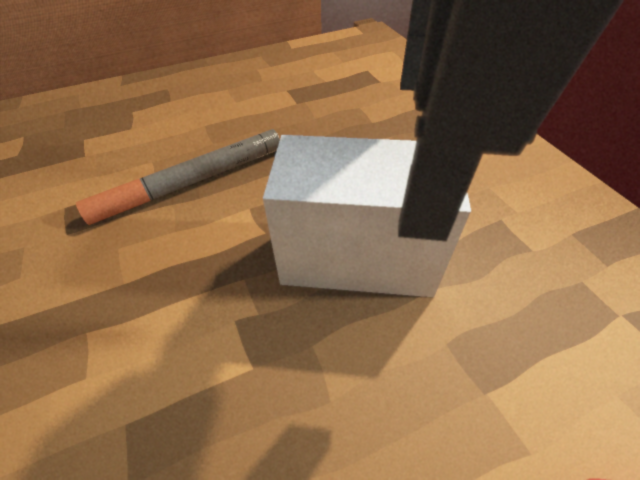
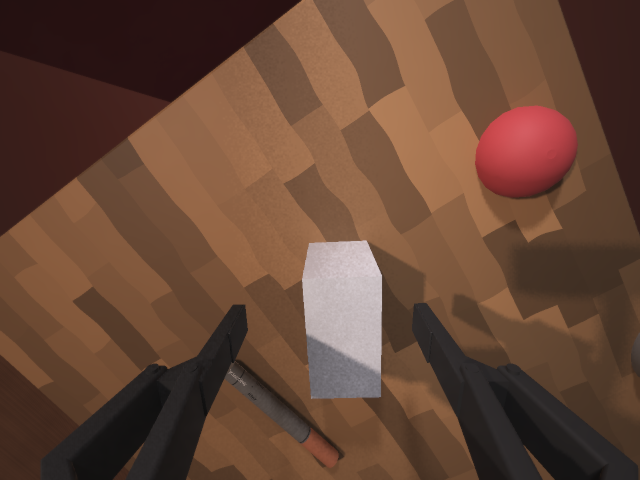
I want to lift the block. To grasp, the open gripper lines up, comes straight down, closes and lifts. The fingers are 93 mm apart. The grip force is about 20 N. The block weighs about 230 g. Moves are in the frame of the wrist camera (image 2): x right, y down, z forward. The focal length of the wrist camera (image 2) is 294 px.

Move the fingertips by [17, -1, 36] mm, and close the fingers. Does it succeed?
Yes

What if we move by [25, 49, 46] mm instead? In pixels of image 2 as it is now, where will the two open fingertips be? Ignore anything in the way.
[297, 369] and [428, 369]

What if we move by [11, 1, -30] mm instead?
[254, 335] and [457, 335]
